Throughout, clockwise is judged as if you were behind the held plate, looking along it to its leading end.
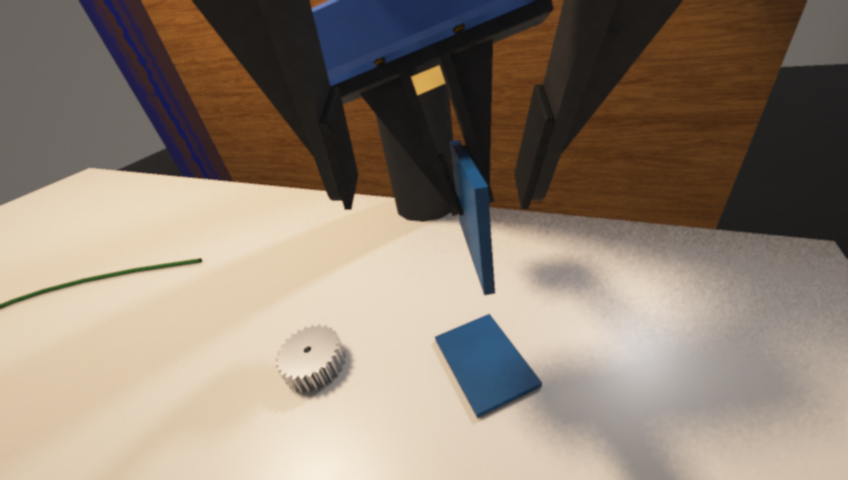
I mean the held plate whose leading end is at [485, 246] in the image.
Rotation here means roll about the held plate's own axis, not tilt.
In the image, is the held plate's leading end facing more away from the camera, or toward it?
toward
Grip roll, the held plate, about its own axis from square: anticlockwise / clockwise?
anticlockwise
